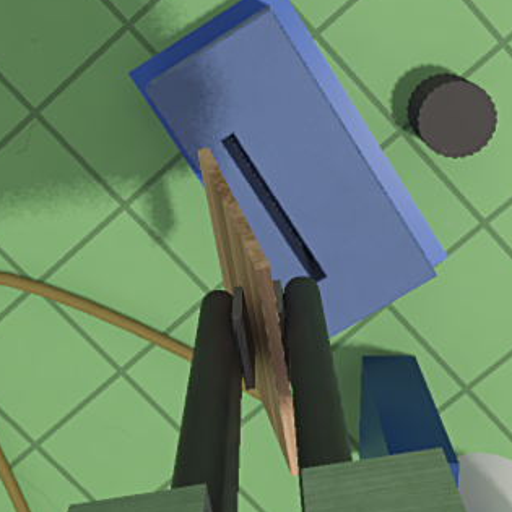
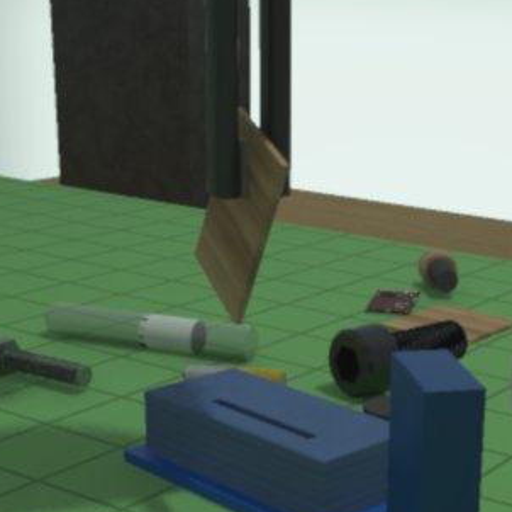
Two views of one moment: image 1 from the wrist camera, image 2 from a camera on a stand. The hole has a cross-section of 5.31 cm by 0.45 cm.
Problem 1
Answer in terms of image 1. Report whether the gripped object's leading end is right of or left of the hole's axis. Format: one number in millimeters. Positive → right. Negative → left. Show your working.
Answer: Leading end at (220, 239), hole at (274, 210)
Gap along the axis ≈ 45.9 mm
Pushed straight in, it lands at (226, 194)
Its miss has a component of 48.3 px left
Scale that way ≈ 3.33 px/mm
Offset = 48.3 / 3.33 = 14.5 mm
Answer: -14.5

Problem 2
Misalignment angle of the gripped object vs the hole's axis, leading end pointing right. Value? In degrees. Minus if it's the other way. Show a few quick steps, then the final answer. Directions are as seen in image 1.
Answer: Leading end at (220, 239)
50 mm back along its center line: (273, 358)
If it were straight, that would be at (209, 316)
The difference has a component of 63.0 px right
At about 5.07 px/mm, that's 63.0 / 5.07 = 12.4 mm
Its tail end leans asin(12.4 / 50) = 14° that way, so its leading end points left
Answer: -14

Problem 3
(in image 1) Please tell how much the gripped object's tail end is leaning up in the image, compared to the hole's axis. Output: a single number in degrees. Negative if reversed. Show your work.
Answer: Leading end at (220, 239)
50 mm back along its center line: (273, 358)
If it were straight, that would be at (209, 316)
The difference has a component of 46.8 px down in the image
At about 4.74 px/mm, that's 46.8 / 4.74 = 9.9 mm
Its tail end leans asin(9.9 / 50) = 11° that way, so its leading end points up in the image
Answer: -11

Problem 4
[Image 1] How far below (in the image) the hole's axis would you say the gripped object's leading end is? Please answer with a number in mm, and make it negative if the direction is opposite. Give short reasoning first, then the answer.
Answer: Leading end at (220, 239), hole at (274, 210)
Gap along the axis ≈ 45.9 mm
Pushed straight in, it lands at (226, 194)
Its miss has a component of 15.7 px up in the image
Scale that way ≈ 3.21 px/mm
Offset = 15.7 / 3.21 = 4.9 mm
Answer: -4.9

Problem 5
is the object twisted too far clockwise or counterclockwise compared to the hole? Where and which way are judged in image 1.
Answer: clockwise

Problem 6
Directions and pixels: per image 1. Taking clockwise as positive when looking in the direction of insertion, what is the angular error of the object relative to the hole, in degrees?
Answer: 22°
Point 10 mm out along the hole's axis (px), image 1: (275, 219)
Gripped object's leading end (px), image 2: (216, 288)
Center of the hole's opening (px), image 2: (261, 417)
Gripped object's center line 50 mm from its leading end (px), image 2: (256, 152)
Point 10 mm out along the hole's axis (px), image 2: (261, 390)
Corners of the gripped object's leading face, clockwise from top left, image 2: (193, 255), (201, 256), (241, 325), (233, 324)
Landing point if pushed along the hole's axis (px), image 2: (218, 415)
